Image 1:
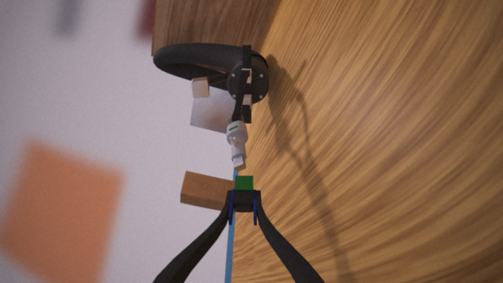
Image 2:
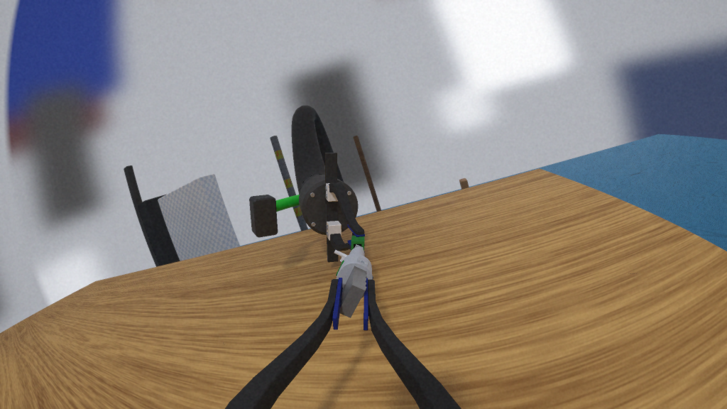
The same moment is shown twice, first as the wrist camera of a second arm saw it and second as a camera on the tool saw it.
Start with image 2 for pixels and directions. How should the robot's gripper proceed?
Swing the held fitting's tail end 6 degrees to the far side, pivoting on its tip. Roll it 25 degrees counterclockwise, as seen from its tail end. Shift the held fitting 3.7 mm to the far side. Then slide it straight in.

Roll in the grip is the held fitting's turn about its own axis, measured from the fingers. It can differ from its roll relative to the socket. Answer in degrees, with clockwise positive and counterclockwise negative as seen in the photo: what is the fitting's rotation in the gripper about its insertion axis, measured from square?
+25°

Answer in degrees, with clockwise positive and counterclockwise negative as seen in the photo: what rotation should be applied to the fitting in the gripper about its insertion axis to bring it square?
-25°
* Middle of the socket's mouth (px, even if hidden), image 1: (244,180)
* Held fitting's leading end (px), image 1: (239,168)
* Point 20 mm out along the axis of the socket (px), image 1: (245,161)
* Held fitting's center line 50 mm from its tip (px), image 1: (237,132)
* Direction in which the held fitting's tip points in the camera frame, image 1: [0.10, 0.57, -0.82]
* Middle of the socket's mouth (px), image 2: (357,249)
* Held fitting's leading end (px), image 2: (357,250)
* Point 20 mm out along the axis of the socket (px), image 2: (356,260)
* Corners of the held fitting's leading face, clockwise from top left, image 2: (356,244), (363,247), (358,257), (351,254)
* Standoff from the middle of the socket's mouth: 12.4 mm
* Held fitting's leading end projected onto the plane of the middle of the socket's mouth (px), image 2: (357,244)
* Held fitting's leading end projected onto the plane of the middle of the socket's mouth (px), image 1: (239,180)
